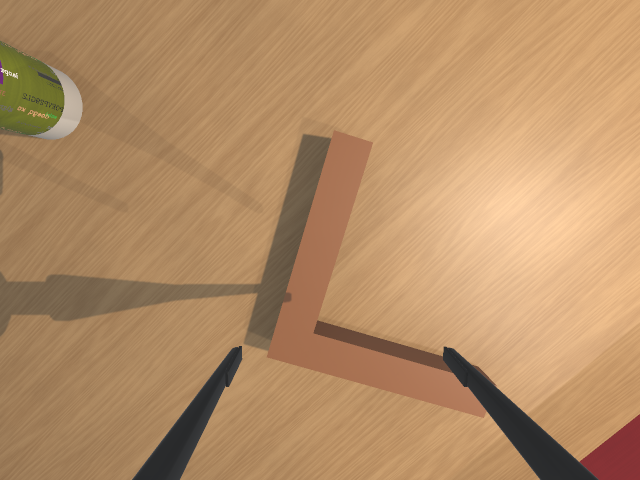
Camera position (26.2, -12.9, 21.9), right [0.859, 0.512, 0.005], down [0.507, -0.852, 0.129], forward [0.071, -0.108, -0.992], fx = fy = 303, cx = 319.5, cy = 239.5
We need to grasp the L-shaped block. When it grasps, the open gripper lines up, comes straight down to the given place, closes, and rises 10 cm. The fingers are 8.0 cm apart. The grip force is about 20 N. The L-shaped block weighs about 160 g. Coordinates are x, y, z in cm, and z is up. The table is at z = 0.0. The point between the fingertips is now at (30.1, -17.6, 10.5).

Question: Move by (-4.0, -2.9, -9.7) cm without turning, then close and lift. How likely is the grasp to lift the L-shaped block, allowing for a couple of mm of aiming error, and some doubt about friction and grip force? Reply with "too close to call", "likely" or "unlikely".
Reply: unlikely

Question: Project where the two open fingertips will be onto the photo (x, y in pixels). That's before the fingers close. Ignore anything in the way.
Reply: (208, 291) and (319, 291)

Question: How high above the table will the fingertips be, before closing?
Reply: 0.8 cm

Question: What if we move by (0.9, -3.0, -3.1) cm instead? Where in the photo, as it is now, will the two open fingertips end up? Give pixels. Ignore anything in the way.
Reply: (245, 378) and (400, 378)

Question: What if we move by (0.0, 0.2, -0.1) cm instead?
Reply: (245, 347) and (444, 347)
